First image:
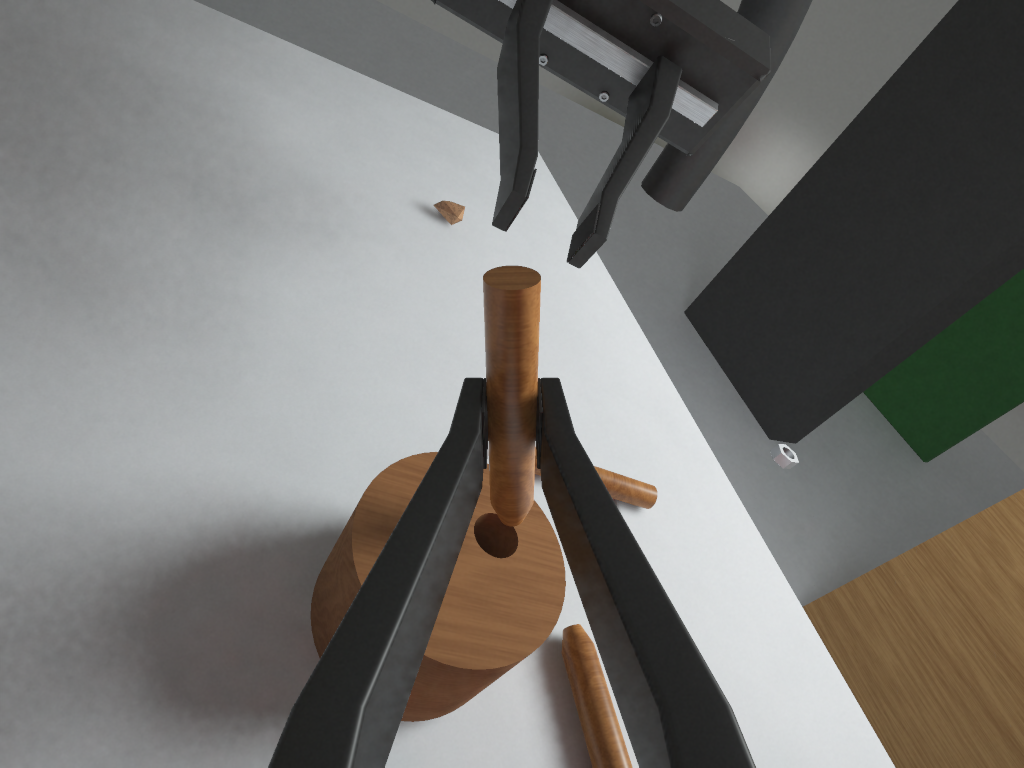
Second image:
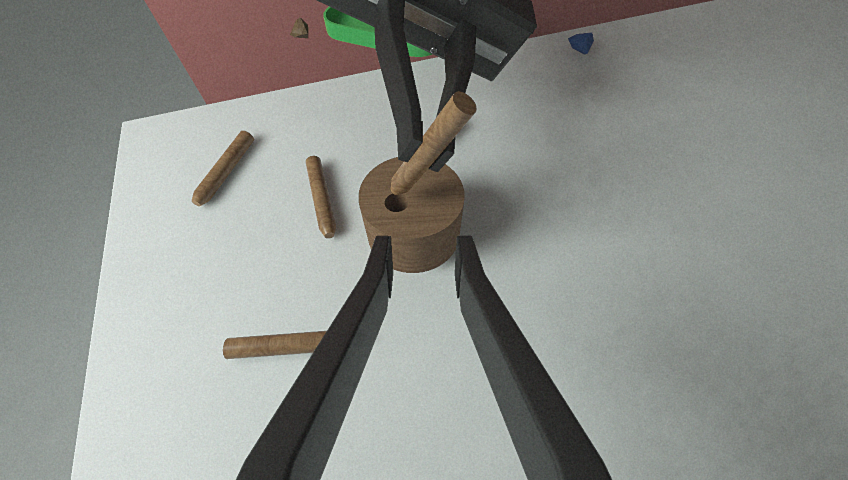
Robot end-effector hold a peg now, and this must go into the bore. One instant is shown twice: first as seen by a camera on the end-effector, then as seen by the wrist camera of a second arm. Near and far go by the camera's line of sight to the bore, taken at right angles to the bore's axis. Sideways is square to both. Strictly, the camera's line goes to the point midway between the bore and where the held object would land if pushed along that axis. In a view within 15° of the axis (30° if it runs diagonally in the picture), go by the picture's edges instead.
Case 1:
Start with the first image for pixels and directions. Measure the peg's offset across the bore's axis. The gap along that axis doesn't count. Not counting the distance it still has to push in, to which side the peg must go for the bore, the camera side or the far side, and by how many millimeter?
To the far side, 0.7 mm.
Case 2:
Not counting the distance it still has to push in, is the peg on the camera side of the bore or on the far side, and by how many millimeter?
On the camera side, 0.7 mm.
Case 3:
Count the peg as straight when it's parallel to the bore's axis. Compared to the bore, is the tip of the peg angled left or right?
Right.
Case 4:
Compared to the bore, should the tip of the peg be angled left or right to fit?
Left.
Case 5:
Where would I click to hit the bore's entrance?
(496, 535)
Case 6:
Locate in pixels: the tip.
(512, 516)
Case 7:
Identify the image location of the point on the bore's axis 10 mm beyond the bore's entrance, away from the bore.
(510, 518)
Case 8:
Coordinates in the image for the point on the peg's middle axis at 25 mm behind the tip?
(512, 456)
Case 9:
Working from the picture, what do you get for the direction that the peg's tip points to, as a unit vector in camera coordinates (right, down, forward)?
[0.00, 0.81, 0.58]
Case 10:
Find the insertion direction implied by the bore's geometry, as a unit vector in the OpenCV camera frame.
[-0.46, 0.66, 0.59]
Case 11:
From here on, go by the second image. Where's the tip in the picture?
(396, 190)
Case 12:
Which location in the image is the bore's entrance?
(396, 202)
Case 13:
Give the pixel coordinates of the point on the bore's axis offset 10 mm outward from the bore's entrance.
(395, 192)
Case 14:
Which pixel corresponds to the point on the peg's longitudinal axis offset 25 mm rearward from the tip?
(413, 167)
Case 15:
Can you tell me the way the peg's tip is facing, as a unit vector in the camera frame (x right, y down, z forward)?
[-0.46, 0.39, 0.80]
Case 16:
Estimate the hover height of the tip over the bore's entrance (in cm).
1.17 cm
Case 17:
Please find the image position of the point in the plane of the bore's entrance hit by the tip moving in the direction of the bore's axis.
(397, 201)
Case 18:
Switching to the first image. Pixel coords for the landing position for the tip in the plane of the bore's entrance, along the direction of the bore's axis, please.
(494, 535)
